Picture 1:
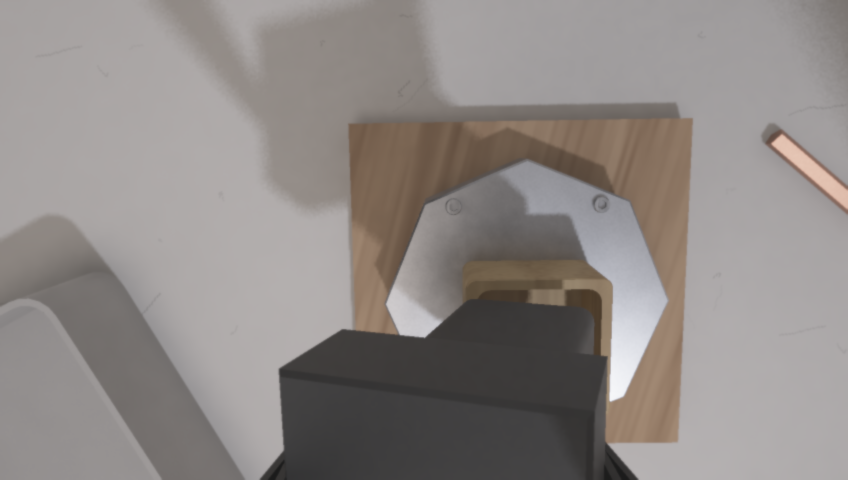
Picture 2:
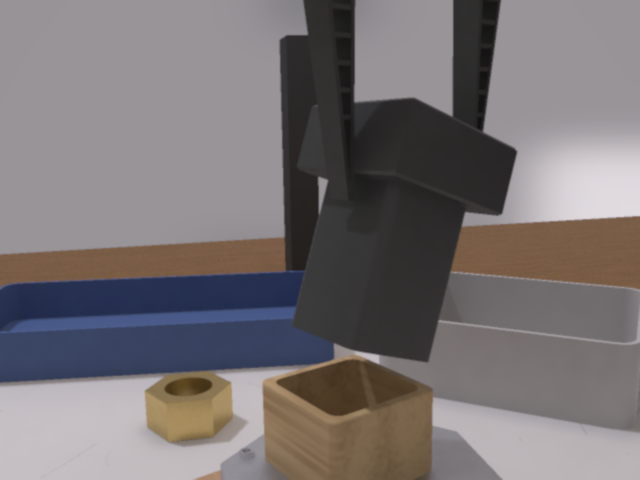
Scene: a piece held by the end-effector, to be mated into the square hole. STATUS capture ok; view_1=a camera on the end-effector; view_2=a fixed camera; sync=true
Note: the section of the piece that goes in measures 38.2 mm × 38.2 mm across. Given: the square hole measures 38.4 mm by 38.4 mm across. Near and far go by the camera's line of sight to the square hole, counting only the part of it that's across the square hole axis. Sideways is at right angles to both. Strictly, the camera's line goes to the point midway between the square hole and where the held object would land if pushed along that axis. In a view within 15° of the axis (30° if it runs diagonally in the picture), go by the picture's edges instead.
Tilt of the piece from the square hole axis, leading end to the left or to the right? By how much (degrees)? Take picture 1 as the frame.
Right, 18 deg
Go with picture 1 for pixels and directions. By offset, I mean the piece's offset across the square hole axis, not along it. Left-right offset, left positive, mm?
5.8 mm
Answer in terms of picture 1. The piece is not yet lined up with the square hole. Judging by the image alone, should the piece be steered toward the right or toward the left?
Toward the right
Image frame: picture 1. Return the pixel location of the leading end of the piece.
(524, 367)
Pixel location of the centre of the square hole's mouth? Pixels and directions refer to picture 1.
(538, 350)
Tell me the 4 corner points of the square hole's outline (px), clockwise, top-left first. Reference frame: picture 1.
(476, 290), (602, 288), (599, 408), (477, 409)
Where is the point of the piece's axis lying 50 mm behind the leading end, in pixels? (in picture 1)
(475, 452)
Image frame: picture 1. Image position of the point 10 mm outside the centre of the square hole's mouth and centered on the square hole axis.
(544, 361)
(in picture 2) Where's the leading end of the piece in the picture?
(359, 343)
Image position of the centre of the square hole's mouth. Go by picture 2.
(345, 384)
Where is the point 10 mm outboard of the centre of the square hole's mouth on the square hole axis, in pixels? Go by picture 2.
(345, 357)
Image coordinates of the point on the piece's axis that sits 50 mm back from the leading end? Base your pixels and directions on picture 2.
(392, 208)
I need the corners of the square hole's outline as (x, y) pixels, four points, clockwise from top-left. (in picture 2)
(271, 380), (354, 357), (423, 388), (335, 418)
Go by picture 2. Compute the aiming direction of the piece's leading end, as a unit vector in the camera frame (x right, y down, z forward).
[-0.24, 0.97, -0.03]
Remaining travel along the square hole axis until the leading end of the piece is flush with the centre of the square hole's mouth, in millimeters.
13.9 mm
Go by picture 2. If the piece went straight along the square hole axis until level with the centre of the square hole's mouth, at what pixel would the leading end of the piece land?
(359, 380)
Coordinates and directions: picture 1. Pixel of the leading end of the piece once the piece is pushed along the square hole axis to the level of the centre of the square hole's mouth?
(518, 350)
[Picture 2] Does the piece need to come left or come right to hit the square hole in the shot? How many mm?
Left, 4.7 mm
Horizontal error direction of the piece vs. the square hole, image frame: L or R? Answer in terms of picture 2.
R
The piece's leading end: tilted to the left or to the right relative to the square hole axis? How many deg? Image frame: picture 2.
Left, 14 deg
